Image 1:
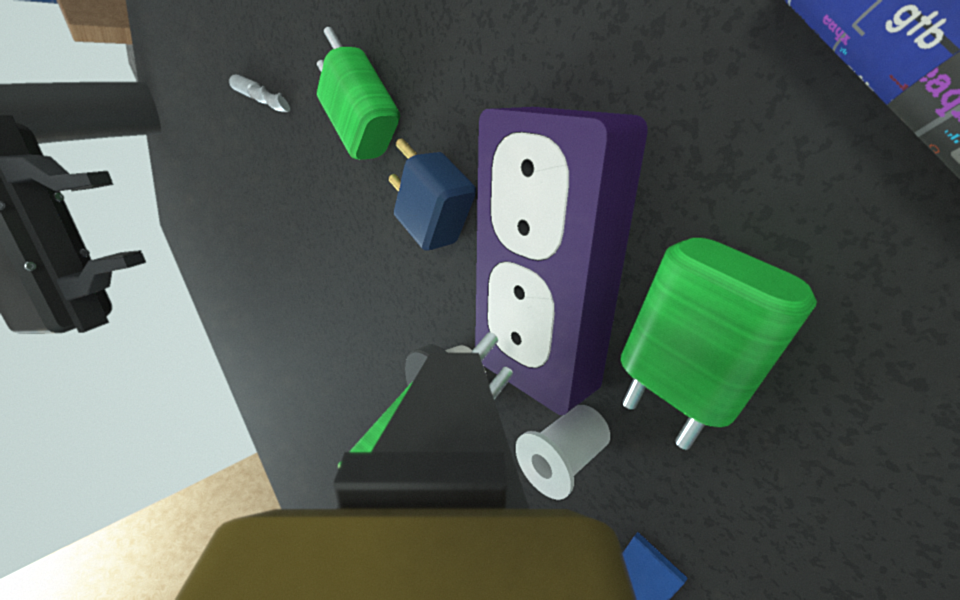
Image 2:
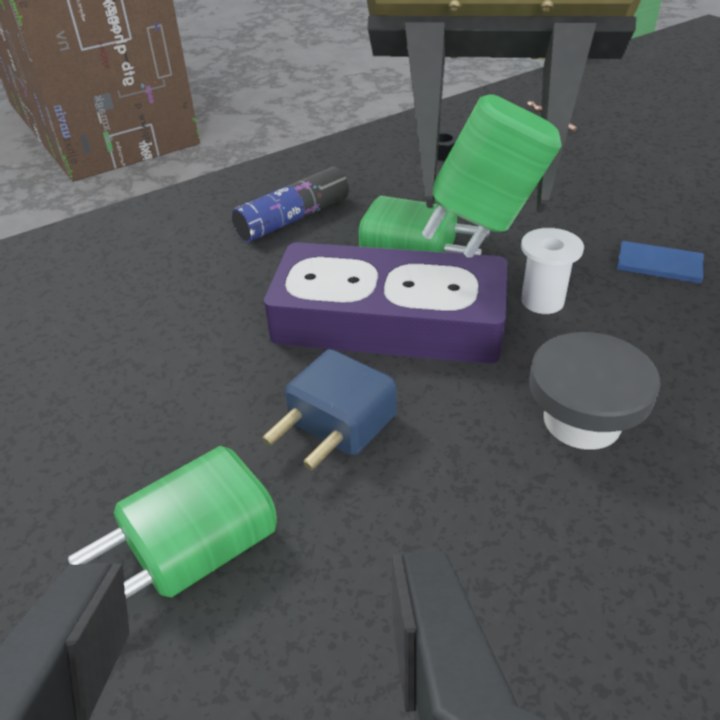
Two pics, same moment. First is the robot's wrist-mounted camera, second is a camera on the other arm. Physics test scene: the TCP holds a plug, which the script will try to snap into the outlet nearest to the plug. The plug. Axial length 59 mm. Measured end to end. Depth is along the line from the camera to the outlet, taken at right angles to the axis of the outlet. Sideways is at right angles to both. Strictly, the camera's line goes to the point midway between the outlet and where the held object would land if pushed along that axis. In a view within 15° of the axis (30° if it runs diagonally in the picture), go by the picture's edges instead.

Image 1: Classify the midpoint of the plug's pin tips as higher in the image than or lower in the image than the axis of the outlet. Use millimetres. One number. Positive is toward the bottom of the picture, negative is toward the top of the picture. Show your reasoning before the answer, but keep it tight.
Tip at [501, 353], outlet at [517, 316]
Gap along the axis ≈ 15.5 mm
Pushed straight in, it lands at [532, 337]
Its miss has a component of 25.6 px toward the bottom of the picture
Scale that way ≈ 2.81 px/mm
Offset = 25.6 / 2.81 = 9.1 mm
Final answer: 9.1
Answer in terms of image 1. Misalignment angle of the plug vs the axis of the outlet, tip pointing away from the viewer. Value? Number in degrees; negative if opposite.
-14
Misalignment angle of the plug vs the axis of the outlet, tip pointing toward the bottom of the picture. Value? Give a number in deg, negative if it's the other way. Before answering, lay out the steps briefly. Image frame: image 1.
Tip at [501, 353]
10 mm back along its center line: [483, 376]
If it were straight, that would be at [479, 365]
The difference has a component of 11.4 px toward the bottom of the picture
At about 3.15 px/mm, that's 11.4 / 3.15 = 3.6 mm
Its tail end leans asin(3.6 / 10) = 21° that way, so its tip points toward the top of the picture
Final answer: -21
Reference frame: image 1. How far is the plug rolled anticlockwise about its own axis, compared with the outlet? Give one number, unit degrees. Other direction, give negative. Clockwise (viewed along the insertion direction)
2
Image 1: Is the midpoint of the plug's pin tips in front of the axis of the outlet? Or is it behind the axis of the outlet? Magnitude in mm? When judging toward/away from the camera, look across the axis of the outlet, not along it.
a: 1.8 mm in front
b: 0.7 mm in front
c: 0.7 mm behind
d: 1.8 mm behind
a
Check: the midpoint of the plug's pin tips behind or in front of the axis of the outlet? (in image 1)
In front
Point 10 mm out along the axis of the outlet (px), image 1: [498, 325]
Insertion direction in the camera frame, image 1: [0.73, -0.30, 0.61]
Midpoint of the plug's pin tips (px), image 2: [447, 245]
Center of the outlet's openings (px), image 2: [431, 285]
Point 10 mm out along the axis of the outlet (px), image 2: [431, 265]
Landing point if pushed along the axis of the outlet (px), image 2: [445, 276]
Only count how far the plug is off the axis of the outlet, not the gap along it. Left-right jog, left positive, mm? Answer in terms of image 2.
5.8 mm
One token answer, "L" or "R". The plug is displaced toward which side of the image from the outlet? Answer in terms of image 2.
R
